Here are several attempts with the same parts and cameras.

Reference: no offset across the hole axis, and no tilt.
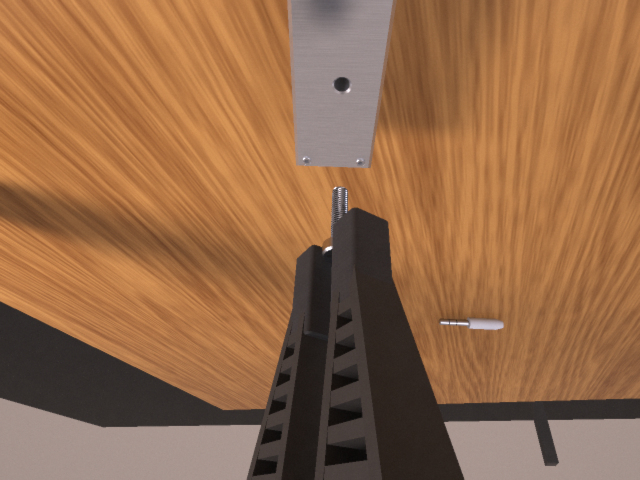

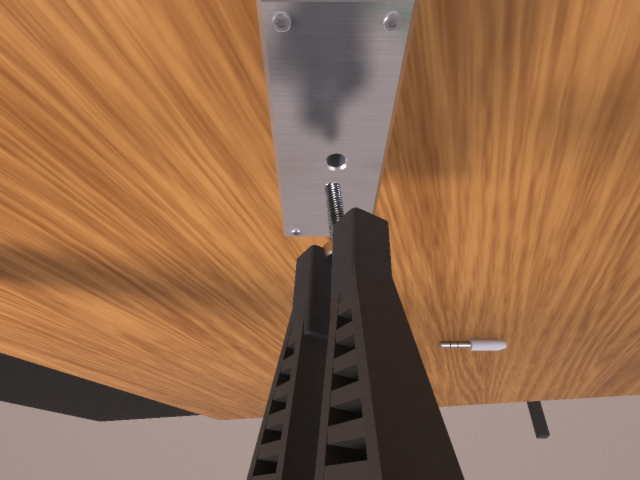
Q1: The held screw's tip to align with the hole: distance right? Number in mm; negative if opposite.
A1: 1.6
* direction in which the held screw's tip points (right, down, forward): [-0.09, -0.87, 0.48]

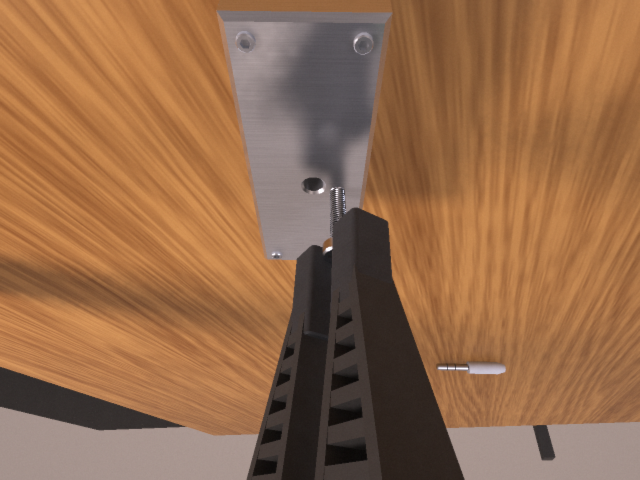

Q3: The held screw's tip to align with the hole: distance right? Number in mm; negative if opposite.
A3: -7.4
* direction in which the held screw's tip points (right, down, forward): [0.01, -0.80, 0.59]

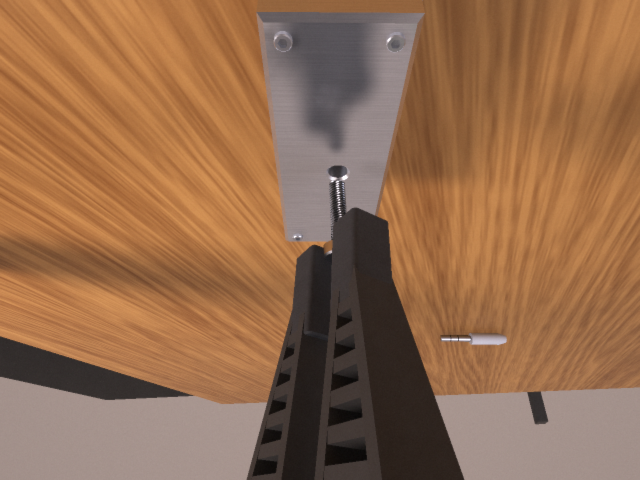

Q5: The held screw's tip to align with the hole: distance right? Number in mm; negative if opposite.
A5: 0.3
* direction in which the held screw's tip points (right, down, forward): [-0.02, -0.90, 0.43]

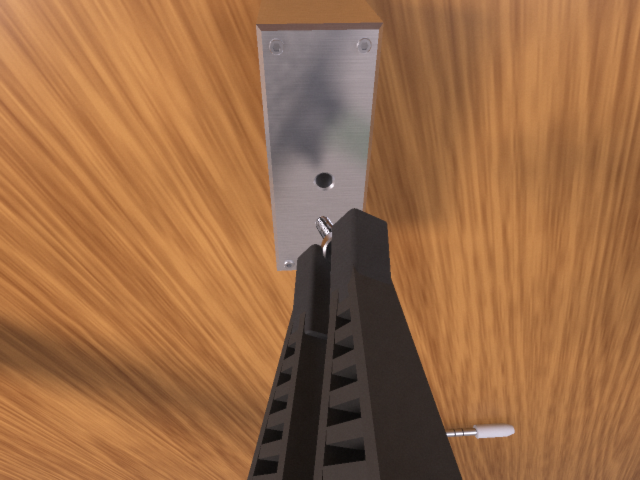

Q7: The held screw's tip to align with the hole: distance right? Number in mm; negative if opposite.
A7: 2.5
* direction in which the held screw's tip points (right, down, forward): [-0.19, -0.35, 0.92]

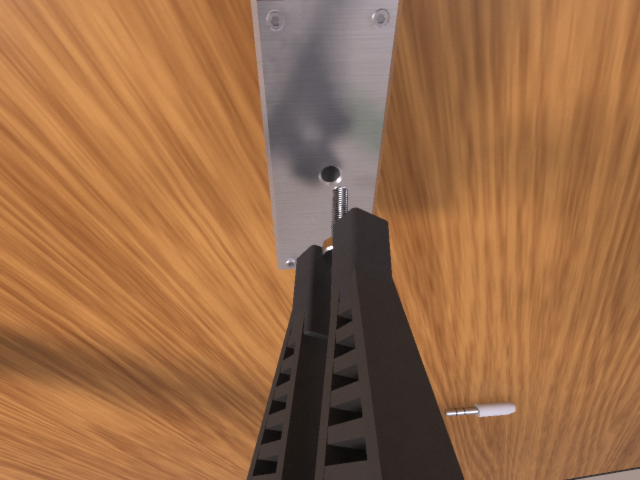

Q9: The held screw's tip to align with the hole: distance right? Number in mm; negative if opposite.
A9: -2.0
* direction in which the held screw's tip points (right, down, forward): [0.05, -0.81, 0.58]
